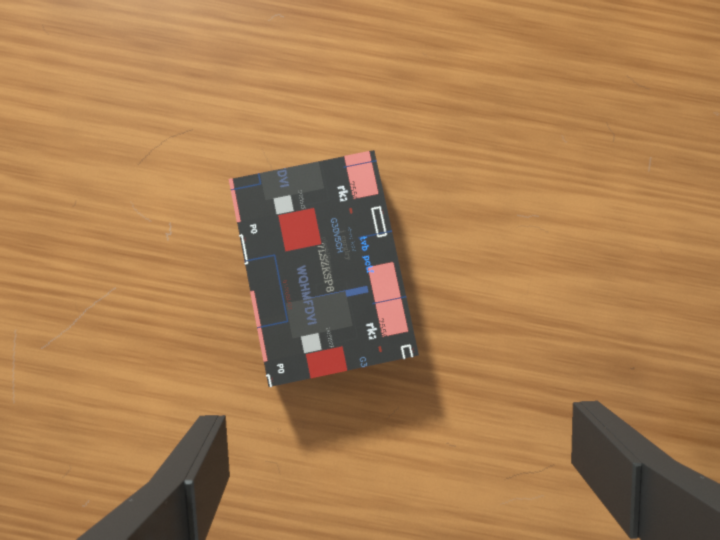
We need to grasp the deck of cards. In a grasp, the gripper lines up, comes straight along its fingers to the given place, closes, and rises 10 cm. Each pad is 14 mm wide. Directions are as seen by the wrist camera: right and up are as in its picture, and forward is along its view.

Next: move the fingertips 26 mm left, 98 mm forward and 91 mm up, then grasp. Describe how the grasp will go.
The fingers miss it, and close on air.

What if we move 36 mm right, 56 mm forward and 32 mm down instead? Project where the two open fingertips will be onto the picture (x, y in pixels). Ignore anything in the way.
(382, 496) and (622, 487)

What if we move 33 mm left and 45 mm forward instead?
(147, 400) and (404, 391)
